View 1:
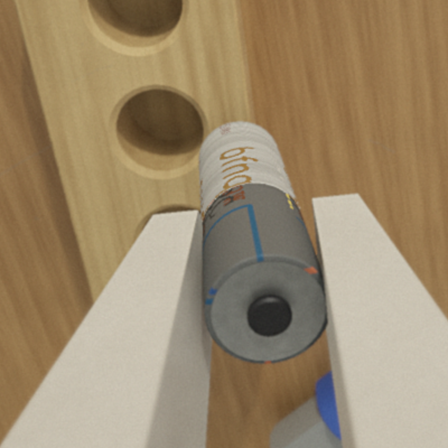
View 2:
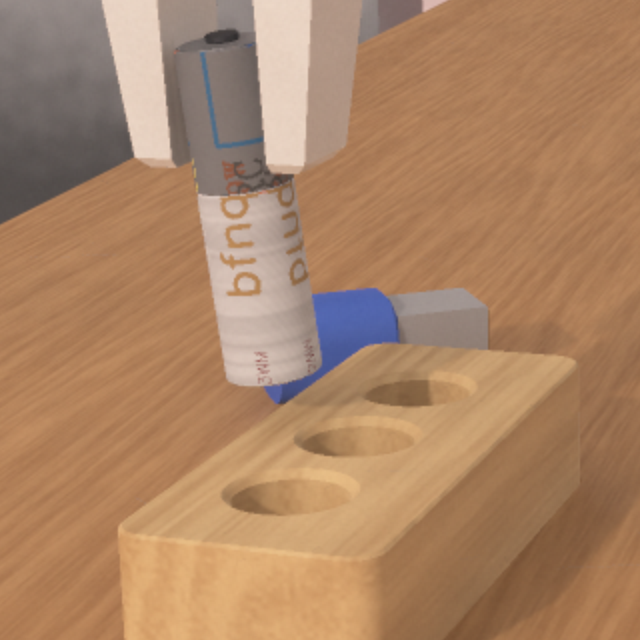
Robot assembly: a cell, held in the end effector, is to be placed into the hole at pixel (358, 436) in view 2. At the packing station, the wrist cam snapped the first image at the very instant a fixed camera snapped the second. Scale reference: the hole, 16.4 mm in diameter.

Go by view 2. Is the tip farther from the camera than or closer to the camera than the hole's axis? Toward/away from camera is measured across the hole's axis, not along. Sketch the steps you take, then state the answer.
View 2: tip at (274, 372), hole at (358, 436)
View 1: tip at (239, 159), hole at (159, 133)
Let g be the gap along the axis, d the offset away from view 2's camera, and s the offset to the right in view 2
s ≈ -11.8 mm
In view 2 it looks 9.9 mm out along the axis: 0.95 g + 0.31 d + 0.01 s = 9.9
In view 1 it looks 14.7 mm across the axis (right is positive): 0.78 d - 0.62 s = 14.7
Solving: g = 7.5 mm, d = 9.5 mm
=> Farther
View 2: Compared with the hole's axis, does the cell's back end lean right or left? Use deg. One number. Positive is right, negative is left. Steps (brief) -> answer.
Tip at (274, 372)
50 mm back along its center line: (222, 41)
If it were straight, that would be at (260, 37)
The difference has a component of 37.5 px left
At about 7.01 px/mm, that's 37.5 / 7.01 = 5.3 mm
Its back end leans asin(5.3 / 50) = 6° that way, so its tip points right
=> -6
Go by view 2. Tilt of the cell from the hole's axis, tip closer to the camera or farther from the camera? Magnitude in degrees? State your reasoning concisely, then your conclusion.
Tip at (274, 372)
50 mm back along its center line: (222, 41)
If it were straight, that would be at (260, 37)
The difference has a component of 0.4 px closer to the camera
At about 1.04 px/mm, that's 0.4 / 1.04 = 0.4 mm
Its back end leans asin(0.4 / 50) = 0° that way
=> 0°
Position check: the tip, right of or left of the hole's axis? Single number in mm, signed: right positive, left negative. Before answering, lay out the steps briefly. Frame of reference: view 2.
Tip at (274, 372), hole at (358, 436)
Gap along the axis ≈ 7.4 mm
Pushed straight in, it lands at (276, 420)
Its miss has a component of 80.6 px left
Scale that way ≈ 6.83 px/mm
Offset = 80.6 / 6.83 = 11.8 mm
=> -11.8
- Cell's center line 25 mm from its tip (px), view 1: (250, 218)
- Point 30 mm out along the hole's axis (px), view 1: (133, 208)
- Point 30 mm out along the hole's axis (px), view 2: (351, 235)
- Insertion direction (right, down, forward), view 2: [0.02, 0.98, 0.21]
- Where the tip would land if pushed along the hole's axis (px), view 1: (239, 143)
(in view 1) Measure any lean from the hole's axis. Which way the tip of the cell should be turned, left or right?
It should be turned to the right.
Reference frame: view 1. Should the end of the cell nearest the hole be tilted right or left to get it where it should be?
right
